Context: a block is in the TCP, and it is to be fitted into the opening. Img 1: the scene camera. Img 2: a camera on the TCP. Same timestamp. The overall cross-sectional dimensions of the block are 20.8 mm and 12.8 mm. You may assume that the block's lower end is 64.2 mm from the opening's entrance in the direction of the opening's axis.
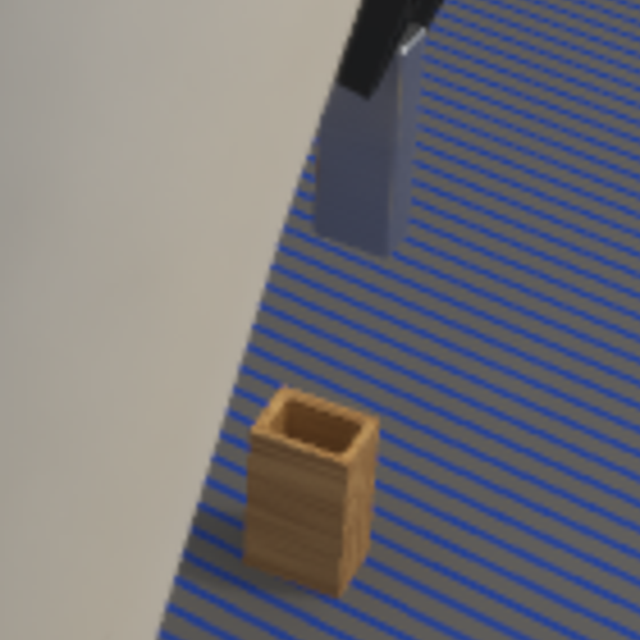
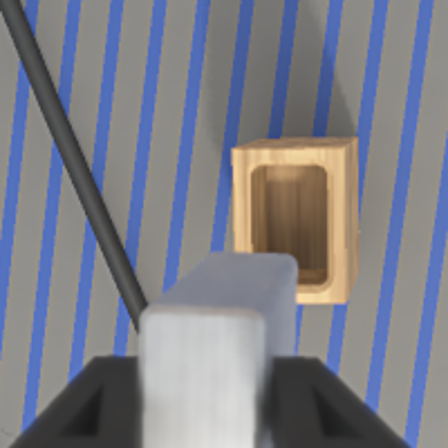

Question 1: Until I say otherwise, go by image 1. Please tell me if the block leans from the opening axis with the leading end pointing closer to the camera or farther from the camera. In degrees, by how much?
2 degrees closer

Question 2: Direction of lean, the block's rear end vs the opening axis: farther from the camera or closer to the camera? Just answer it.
Farther

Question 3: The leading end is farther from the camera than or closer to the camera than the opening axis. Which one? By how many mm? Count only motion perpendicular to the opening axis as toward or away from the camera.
3 mm closer

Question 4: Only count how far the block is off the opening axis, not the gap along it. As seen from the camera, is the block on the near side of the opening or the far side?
near

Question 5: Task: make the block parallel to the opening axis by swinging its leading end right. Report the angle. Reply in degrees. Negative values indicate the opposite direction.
0

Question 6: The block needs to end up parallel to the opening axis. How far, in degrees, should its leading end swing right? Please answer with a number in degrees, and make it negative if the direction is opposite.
0

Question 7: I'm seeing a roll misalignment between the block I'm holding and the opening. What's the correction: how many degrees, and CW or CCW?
3° CCW

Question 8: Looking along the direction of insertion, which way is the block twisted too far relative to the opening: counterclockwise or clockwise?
clockwise
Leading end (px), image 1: [359, 234]
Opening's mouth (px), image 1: [314, 423]
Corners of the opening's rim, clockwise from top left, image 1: [288, 394], [364, 421], [342, 453], [265, 425]
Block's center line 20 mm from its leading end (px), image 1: [364, 166]
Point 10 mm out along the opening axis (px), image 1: [316, 394]
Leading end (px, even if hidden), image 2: [249, 327]
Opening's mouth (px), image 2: [288, 226]
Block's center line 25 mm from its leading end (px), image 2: [231, 355]
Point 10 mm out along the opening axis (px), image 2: [283, 231]
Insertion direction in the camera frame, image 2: [0.17, -0.11, 0.98]
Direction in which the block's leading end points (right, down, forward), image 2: [0.14, -0.10, 0.99]
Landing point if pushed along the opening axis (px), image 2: [291, 272]
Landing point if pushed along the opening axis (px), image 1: [344, 433]
